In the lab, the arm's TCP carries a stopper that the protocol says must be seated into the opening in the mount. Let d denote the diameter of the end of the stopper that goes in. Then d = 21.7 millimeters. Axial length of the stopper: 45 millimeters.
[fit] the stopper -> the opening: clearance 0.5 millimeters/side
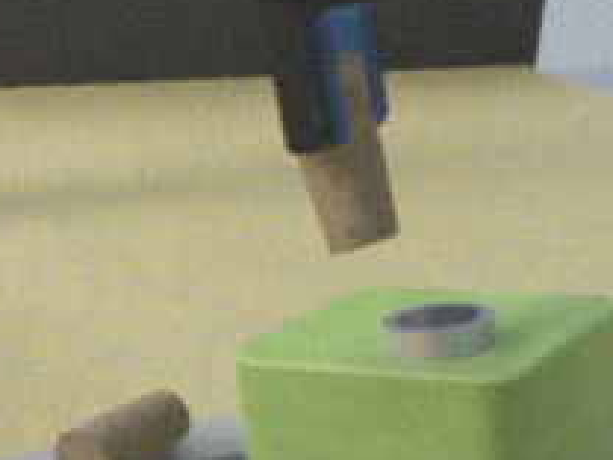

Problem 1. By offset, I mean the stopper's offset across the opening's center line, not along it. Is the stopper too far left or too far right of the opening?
left
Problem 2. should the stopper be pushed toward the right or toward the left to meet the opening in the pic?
toward the right
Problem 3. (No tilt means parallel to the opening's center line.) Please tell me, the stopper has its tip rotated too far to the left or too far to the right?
Too far to the right.
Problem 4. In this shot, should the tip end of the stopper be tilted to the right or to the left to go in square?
It should be tilted to the left.
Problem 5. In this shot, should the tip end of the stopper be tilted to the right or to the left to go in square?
It should be tilted to the left.
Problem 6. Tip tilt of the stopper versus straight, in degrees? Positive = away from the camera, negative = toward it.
-14.6°
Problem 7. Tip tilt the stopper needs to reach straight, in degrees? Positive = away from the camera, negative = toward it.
+14.6°
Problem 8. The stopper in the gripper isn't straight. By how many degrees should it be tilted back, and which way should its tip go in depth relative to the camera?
14.6°, tip away from the camera
